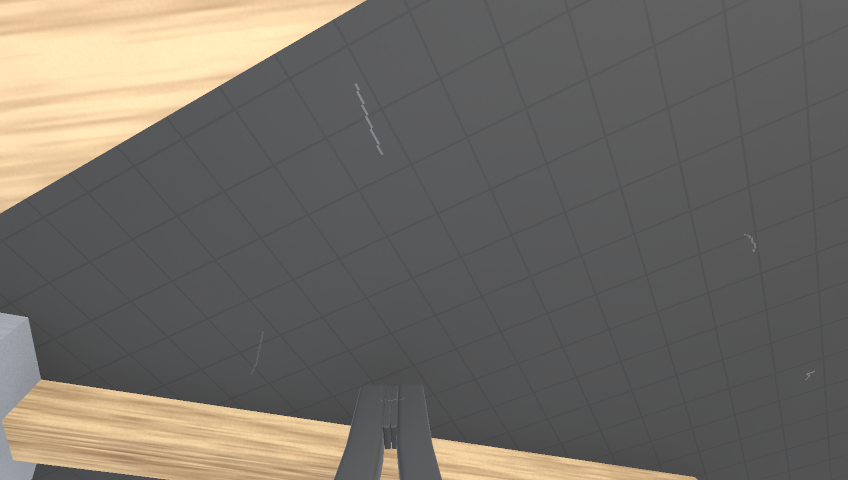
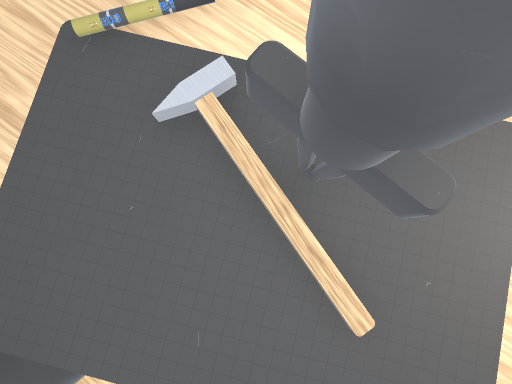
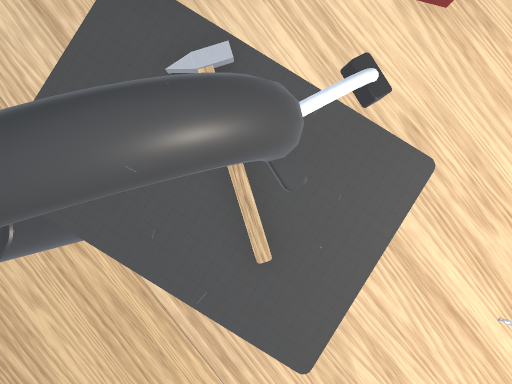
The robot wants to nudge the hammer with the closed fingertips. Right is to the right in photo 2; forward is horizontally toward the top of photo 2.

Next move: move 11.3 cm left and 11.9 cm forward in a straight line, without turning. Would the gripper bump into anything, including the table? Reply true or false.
true
